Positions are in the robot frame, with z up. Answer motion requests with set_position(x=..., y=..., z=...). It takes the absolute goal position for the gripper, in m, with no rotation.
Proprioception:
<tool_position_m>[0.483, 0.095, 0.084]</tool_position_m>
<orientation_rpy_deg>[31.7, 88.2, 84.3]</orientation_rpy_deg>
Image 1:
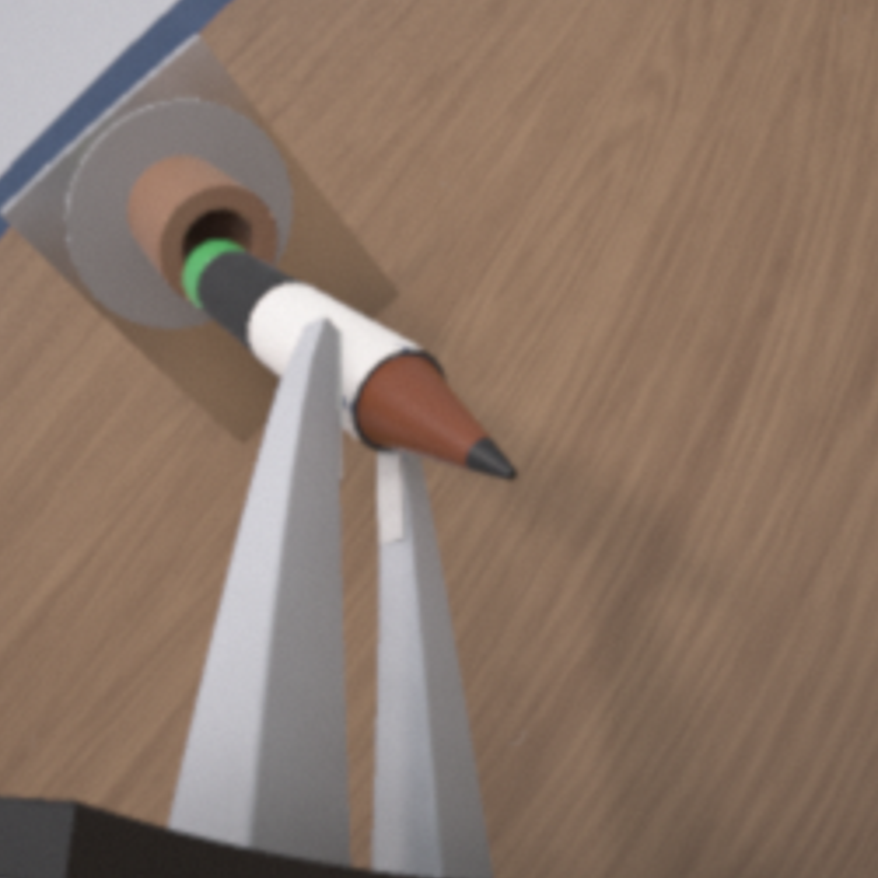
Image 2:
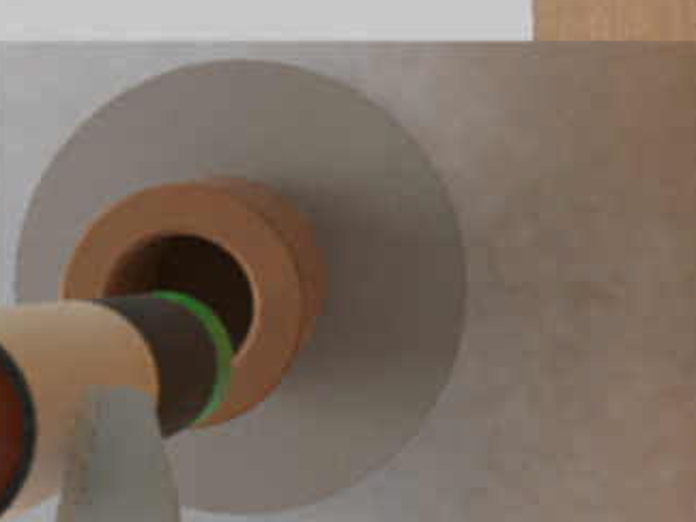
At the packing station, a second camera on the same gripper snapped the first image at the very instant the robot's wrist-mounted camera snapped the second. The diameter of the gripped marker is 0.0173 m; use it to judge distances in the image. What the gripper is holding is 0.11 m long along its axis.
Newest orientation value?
[31.7, 88.2, 84.3]
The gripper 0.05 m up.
set_position(x=0.483, y=0.095, z=0.134)
